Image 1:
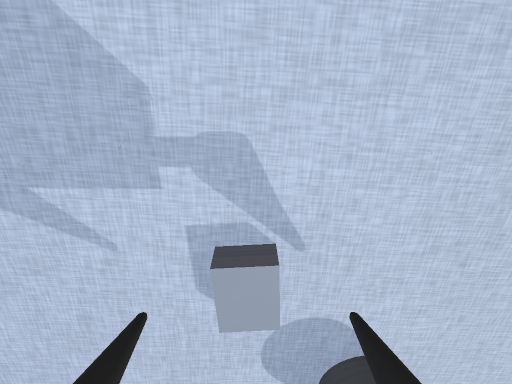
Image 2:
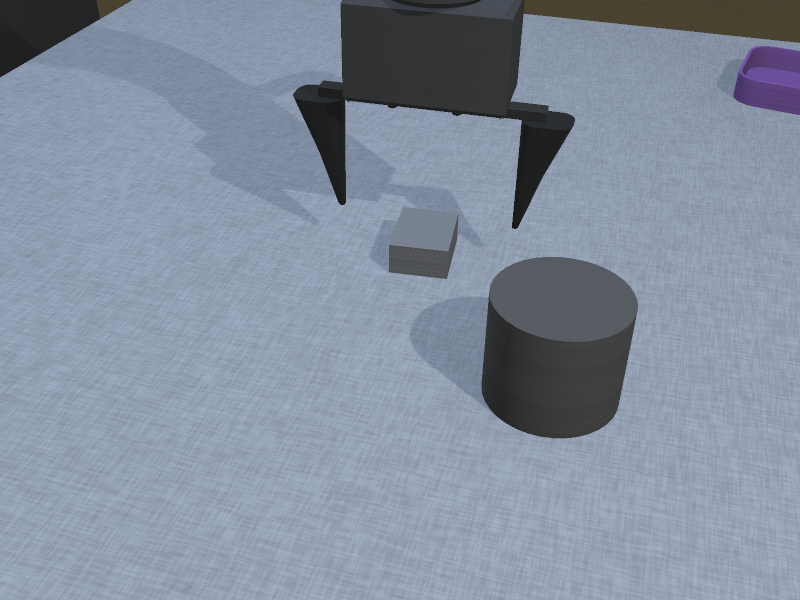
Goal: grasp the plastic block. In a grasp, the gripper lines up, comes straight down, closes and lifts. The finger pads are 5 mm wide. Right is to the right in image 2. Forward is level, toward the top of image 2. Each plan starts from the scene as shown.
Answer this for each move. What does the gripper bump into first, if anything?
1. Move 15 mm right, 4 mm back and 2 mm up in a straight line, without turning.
Nothing
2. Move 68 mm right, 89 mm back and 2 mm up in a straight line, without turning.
Nothing
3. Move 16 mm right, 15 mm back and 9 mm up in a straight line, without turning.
Nothing
